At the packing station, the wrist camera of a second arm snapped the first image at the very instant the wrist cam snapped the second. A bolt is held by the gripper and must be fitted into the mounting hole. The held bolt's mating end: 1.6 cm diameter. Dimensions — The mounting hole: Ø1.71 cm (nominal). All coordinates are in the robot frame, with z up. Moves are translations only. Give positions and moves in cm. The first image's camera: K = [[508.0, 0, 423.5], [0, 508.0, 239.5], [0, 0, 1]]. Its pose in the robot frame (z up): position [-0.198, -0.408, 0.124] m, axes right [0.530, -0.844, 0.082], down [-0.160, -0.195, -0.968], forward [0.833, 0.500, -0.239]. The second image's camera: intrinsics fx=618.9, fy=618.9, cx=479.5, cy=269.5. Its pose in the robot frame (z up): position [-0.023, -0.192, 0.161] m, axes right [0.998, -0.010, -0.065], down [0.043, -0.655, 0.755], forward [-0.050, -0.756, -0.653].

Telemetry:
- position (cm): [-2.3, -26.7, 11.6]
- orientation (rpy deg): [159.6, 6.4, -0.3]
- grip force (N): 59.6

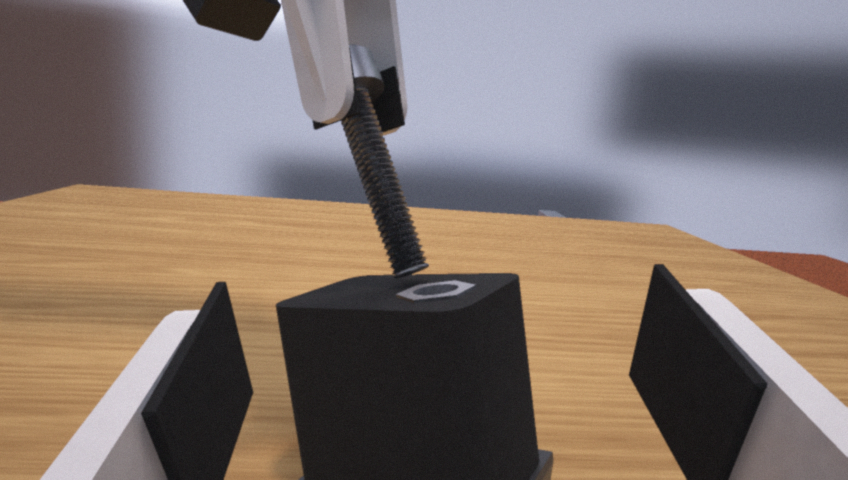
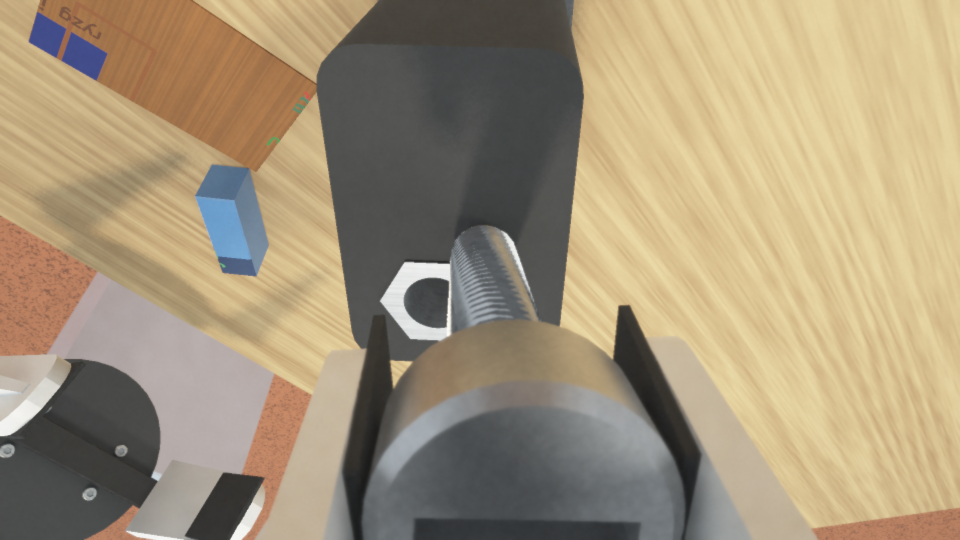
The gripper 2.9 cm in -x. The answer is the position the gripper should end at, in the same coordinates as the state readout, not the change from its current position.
[-5.2, -26.7, 11.6]
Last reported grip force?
59.6 N
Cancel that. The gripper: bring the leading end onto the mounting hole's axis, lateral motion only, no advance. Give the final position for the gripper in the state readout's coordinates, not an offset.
[-3.6, -28.5, 12.1]
